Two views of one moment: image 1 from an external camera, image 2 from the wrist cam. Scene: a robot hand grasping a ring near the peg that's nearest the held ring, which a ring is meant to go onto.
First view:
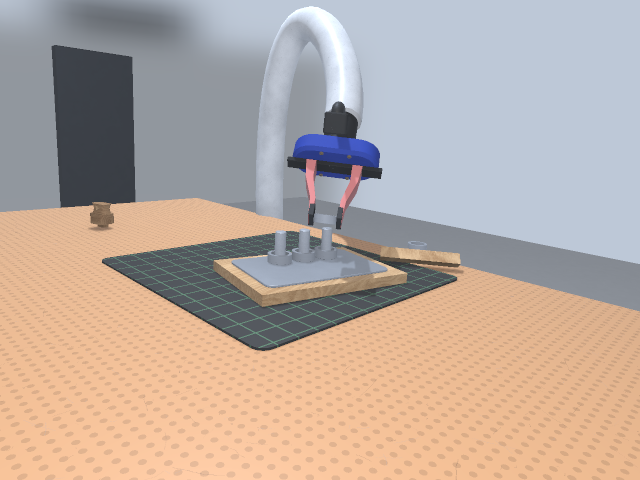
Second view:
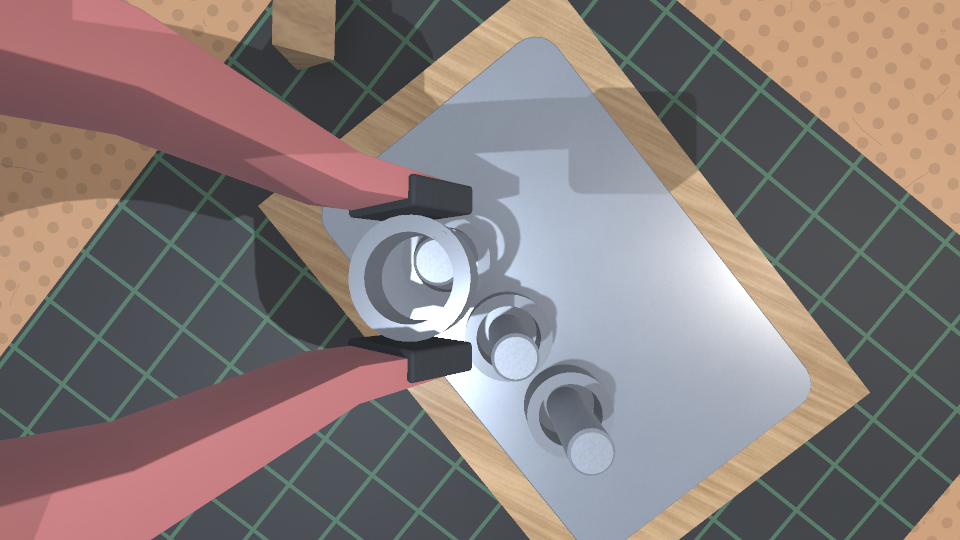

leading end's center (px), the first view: (324, 223)
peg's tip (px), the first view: (327, 227)
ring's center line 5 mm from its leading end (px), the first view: (325, 218)
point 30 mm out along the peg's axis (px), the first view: (329, 202)
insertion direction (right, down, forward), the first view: [-0.06, 0.97, 0.22]
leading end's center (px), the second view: (421, 278)
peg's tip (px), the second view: (437, 261)
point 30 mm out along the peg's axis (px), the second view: (421, 264)
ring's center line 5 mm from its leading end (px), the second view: (414, 278)
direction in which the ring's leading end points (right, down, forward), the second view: [0.16, 0.02, 0.99]
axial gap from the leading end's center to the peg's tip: 5 mm
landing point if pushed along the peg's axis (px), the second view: (424, 276)
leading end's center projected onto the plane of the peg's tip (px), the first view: (324, 227)
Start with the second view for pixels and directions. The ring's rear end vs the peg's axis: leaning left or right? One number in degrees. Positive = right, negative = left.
-9.4
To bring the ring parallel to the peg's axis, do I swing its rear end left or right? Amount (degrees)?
right, 9.4°
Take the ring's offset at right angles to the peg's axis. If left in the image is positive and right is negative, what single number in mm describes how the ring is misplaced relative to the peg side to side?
+3 mm
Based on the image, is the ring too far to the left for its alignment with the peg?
Yes
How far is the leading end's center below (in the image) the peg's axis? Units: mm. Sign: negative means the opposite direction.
4
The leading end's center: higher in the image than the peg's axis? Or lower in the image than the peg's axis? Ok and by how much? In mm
lower, 4 mm
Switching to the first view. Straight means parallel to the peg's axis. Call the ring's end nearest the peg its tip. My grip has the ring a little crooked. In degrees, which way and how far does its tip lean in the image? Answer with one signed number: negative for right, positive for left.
4.0°
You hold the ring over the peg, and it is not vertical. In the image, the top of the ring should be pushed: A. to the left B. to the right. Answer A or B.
A
